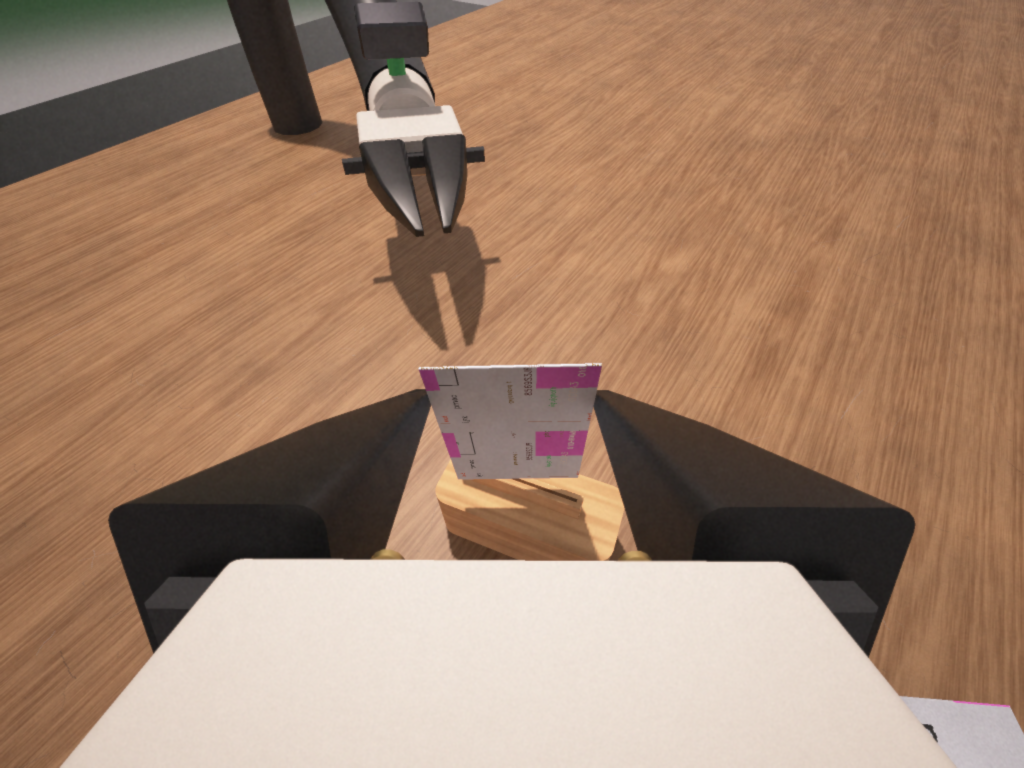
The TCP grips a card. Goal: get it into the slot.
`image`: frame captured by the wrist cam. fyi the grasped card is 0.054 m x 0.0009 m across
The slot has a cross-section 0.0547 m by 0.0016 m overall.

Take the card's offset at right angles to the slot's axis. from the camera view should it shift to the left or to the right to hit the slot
to the right

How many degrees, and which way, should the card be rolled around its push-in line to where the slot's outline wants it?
22° clockwise.

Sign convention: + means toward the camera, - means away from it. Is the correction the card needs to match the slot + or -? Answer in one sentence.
The correction is -.

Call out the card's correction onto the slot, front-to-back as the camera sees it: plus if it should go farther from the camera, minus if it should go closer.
+2.0 mm

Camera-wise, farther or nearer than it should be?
Nearer

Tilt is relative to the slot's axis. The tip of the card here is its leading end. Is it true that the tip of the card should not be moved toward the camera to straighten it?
No
